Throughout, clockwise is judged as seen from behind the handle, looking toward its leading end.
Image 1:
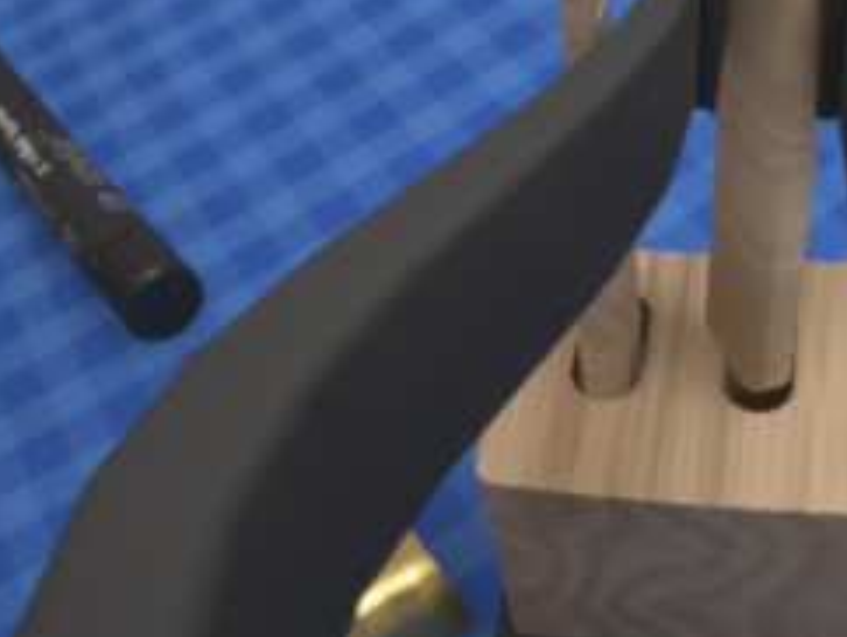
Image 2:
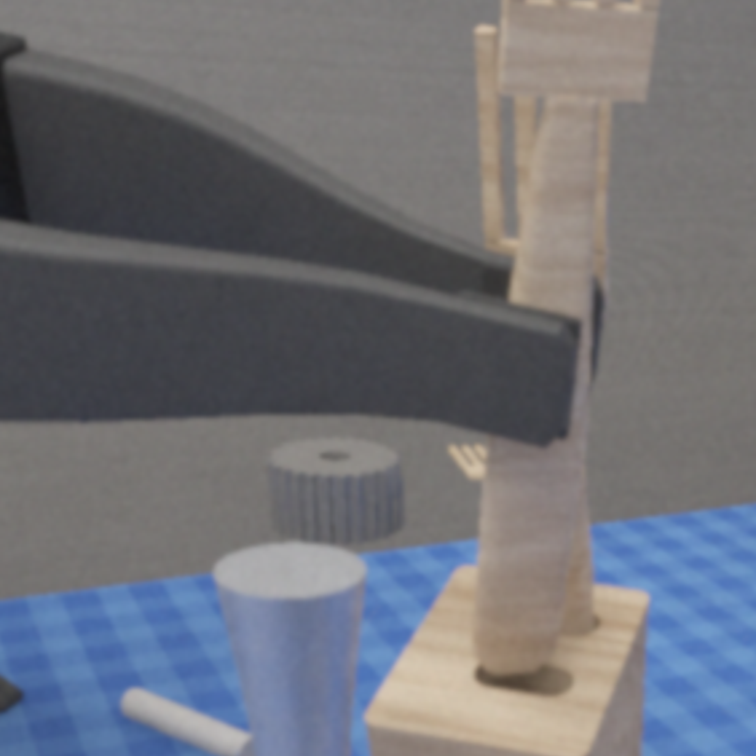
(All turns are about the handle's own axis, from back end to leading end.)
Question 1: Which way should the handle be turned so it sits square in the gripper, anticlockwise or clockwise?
clockwise
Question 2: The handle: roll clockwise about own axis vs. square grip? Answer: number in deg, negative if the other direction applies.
-31.5
